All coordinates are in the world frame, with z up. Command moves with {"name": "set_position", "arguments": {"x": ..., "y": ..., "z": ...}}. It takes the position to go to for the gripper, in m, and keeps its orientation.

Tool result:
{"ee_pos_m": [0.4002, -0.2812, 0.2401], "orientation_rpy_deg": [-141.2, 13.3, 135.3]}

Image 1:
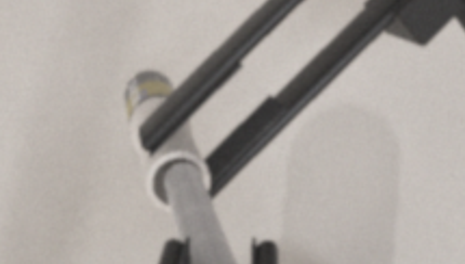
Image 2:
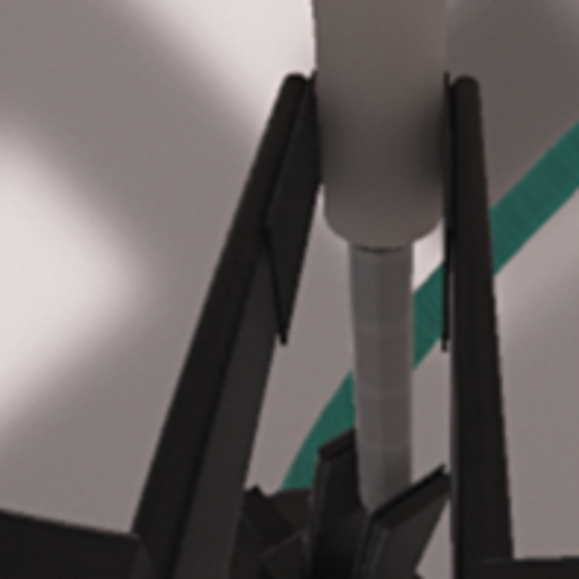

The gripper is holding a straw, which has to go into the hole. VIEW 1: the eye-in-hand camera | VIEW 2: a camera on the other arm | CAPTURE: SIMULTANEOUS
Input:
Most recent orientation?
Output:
[-141.2, 13.3, 135.3]
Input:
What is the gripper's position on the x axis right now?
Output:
0.4002 m
